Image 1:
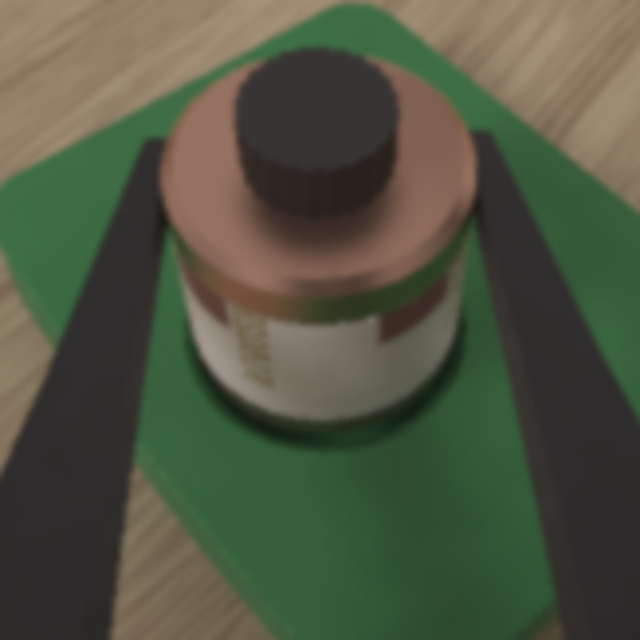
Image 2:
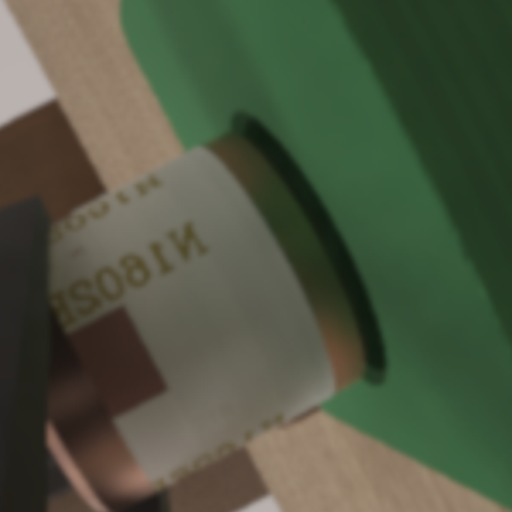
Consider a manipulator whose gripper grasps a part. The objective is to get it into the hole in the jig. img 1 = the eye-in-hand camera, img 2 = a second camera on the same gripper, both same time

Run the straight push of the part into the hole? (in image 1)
Yes. It's lined up and straight, so guide it straight in.
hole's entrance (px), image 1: [325, 326]
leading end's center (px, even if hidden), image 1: [324, 322]
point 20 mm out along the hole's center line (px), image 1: [323, 271]
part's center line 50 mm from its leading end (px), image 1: [318, 166]
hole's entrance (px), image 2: [305, 250]
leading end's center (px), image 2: [299, 251]
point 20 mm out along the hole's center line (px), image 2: [207, 302]
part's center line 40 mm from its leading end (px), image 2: [101, 358]
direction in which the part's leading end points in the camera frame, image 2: [0.88, -0.47, 0.02]
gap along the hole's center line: 0.9 mm
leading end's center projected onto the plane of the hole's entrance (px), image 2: [304, 249]
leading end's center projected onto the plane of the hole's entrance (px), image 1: [324, 324]
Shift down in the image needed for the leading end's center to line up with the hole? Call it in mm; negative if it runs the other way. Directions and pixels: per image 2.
0.2
